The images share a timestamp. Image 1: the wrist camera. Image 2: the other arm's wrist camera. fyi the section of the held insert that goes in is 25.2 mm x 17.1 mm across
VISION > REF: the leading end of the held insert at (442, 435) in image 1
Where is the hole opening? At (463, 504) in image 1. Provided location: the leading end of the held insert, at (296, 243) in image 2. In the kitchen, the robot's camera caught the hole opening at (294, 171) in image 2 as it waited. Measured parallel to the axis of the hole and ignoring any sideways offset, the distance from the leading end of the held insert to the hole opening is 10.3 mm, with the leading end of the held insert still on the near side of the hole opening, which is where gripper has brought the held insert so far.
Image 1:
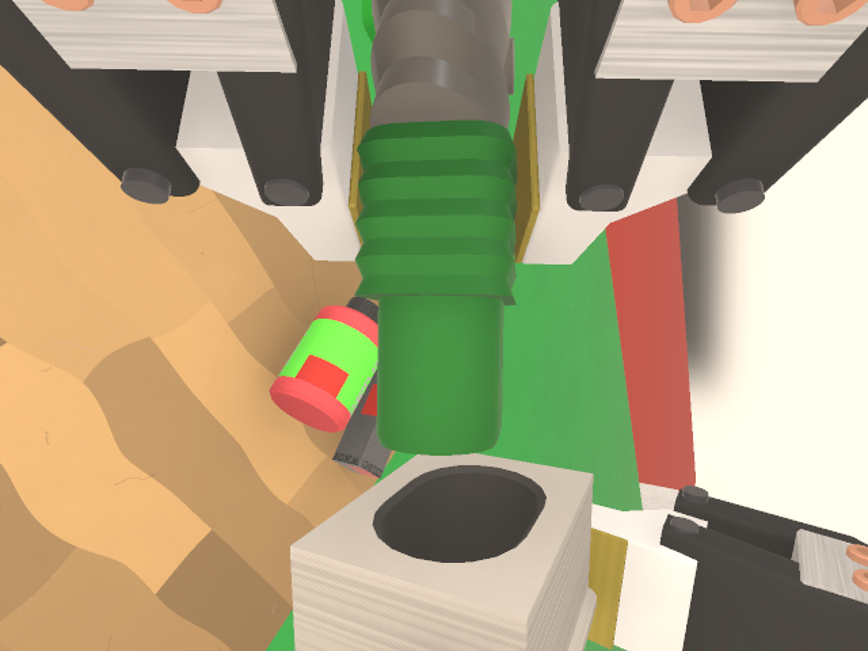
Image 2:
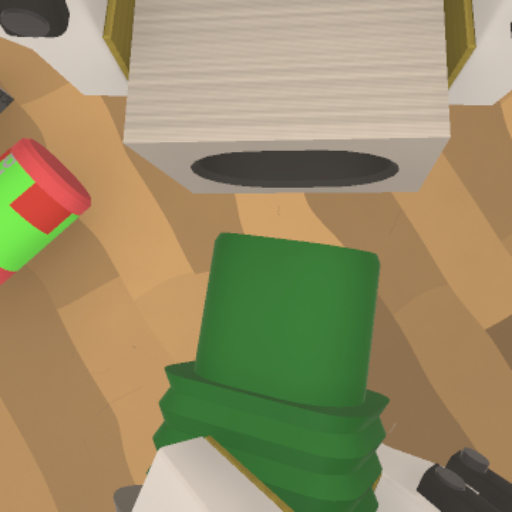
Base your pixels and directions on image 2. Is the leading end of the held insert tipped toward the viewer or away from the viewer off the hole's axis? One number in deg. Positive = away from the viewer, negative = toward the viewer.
-3.4
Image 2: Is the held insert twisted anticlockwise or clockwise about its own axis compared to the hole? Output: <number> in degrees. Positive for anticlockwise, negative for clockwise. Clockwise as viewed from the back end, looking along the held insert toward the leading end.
16.6
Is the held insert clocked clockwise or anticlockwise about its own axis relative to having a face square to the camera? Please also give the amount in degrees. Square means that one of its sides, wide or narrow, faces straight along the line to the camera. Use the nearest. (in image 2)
anticlockwise, 22.8 degrees
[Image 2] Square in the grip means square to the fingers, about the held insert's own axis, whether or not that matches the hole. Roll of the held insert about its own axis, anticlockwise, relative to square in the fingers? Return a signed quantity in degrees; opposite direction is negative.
-9.0
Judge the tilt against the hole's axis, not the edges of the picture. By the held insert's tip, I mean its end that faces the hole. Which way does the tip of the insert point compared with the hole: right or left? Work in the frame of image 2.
Right
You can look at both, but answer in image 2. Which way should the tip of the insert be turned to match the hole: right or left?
Left
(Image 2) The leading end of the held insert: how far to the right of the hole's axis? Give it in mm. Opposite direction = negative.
0.6
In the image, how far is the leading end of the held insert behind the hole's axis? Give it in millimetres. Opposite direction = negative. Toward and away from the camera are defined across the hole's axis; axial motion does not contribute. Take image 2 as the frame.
3.3
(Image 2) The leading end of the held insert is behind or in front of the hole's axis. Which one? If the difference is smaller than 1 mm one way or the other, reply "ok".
behind
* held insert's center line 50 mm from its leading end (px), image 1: (447, 96)
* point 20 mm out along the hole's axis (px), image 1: (464, 373)
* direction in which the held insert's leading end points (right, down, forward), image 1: [-0.01, 1.00, 0.01]
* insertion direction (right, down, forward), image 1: [0.00, 0.99, 0.15]
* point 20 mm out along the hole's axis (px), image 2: (292, 311)
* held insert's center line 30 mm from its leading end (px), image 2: (267, 456)
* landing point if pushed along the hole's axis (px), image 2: (297, 176)
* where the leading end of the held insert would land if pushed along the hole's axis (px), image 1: (442, 501)
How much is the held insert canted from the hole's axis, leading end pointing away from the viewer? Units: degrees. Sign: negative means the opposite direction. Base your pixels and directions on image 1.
-8.0
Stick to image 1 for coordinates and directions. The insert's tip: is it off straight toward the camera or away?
Toward, by 8.0°.
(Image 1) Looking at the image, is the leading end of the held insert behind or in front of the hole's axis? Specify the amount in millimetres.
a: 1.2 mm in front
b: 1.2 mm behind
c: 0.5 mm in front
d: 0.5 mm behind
b
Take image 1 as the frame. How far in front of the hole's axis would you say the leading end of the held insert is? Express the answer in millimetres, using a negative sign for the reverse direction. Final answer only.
-1.2
